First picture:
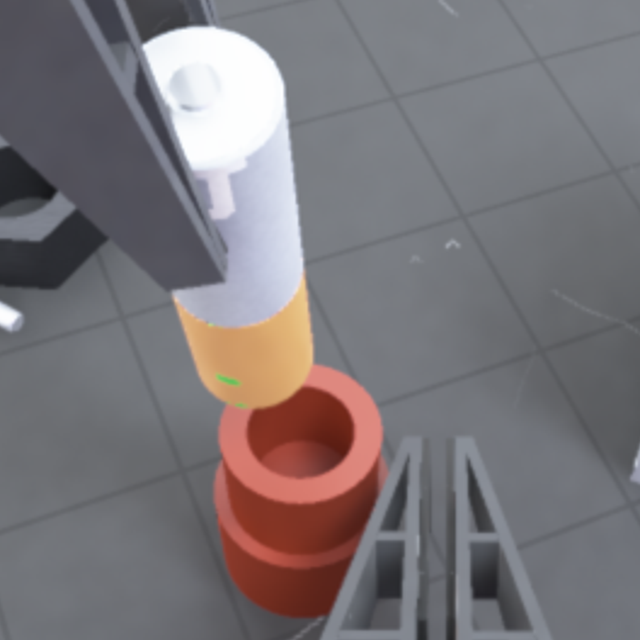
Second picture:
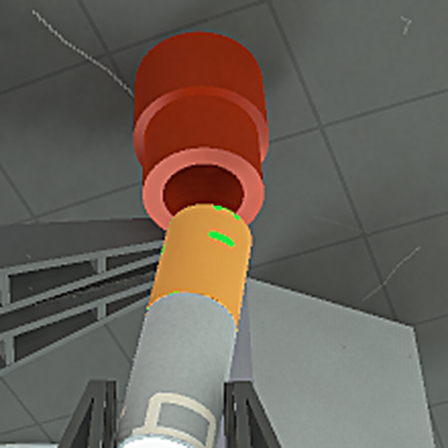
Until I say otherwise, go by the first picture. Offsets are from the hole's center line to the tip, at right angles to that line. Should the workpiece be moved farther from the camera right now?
No
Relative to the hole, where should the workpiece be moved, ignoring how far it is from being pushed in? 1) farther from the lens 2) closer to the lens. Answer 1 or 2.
2
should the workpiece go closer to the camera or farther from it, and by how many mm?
closer to the camera, 1.0 mm
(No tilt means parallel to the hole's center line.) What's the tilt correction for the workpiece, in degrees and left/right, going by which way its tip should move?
2.9° left
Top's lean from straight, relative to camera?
9.1° toward the camera.
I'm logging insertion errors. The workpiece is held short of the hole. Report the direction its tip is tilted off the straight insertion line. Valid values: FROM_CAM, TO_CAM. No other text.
FROM_CAM
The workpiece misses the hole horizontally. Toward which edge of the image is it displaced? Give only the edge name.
left
